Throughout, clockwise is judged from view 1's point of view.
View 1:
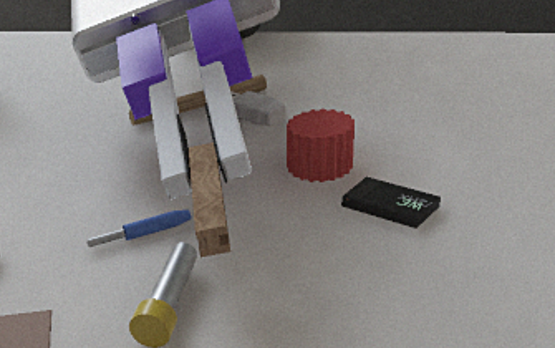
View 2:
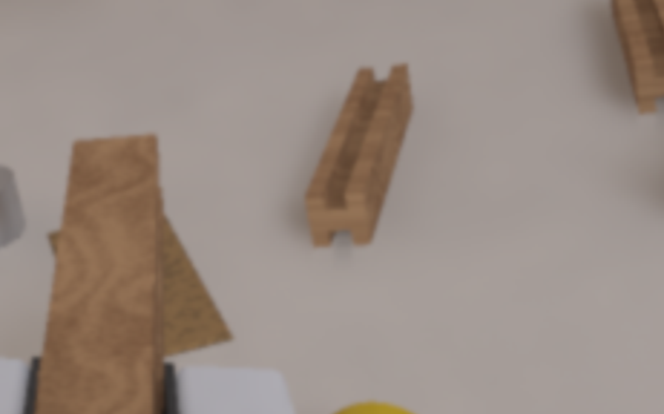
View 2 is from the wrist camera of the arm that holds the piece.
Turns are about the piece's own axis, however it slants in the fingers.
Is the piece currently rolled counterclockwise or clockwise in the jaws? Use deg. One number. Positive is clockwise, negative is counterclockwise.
8
